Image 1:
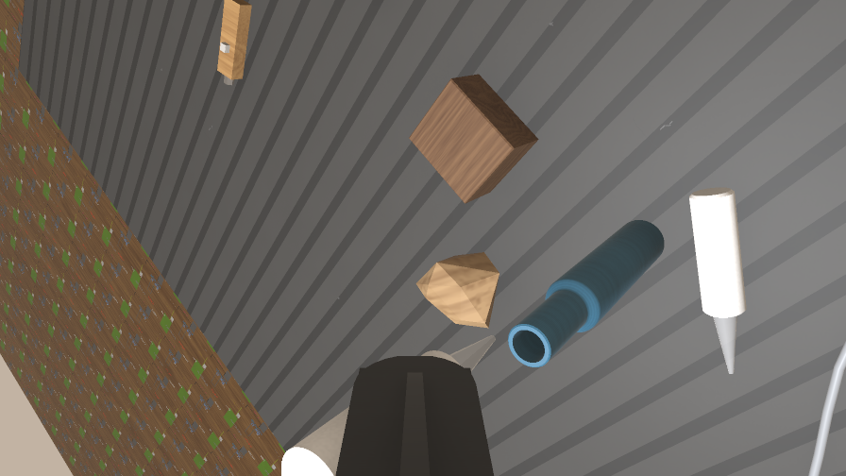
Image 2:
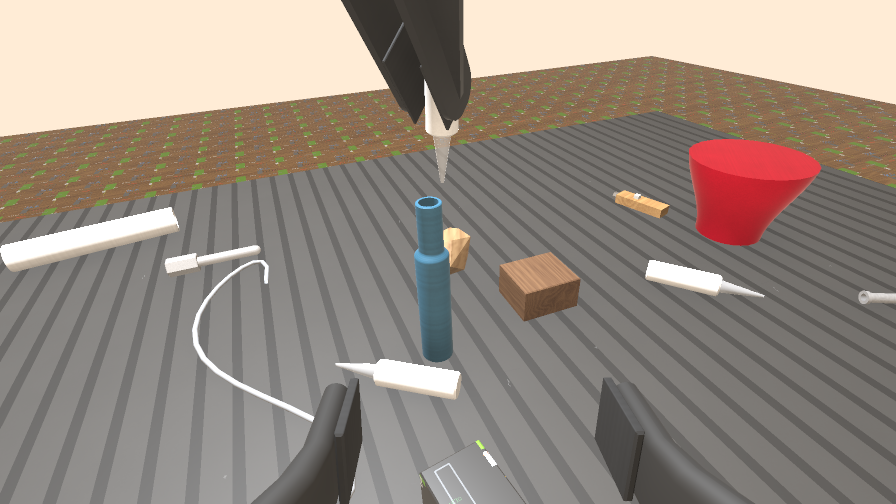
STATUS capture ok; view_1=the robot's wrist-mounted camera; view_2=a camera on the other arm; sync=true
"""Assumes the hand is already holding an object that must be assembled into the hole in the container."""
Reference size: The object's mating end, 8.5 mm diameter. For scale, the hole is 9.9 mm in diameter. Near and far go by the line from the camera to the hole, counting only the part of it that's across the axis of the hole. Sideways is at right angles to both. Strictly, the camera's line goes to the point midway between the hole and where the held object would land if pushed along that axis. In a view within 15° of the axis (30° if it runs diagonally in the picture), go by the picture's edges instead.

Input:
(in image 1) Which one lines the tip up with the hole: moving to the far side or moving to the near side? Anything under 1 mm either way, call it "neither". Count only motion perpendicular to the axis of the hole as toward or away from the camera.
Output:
neither

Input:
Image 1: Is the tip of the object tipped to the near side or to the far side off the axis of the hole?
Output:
far side

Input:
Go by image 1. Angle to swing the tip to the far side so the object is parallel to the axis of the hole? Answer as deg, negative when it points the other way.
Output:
-4.8

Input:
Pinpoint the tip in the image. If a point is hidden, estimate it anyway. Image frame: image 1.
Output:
(492, 338)

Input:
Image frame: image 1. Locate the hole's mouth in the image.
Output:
(528, 346)

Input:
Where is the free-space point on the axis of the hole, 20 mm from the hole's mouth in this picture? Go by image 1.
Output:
(491, 380)

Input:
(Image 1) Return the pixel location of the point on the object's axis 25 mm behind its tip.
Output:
(444, 377)

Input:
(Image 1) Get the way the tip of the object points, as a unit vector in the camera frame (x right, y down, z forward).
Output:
[0.56, -0.23, 0.79]

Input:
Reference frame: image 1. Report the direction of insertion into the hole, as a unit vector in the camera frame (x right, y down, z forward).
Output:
[0.60, -0.29, 0.75]

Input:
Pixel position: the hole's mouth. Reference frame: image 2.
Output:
(428, 202)

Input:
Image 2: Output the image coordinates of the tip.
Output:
(442, 182)

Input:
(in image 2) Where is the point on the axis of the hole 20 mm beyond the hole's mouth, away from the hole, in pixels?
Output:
(425, 162)

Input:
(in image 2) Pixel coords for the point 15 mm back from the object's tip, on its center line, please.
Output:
(442, 153)

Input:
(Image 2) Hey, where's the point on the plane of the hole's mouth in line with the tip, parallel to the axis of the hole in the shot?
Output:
(443, 198)

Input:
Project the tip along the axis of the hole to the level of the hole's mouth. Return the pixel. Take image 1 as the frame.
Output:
(508, 325)
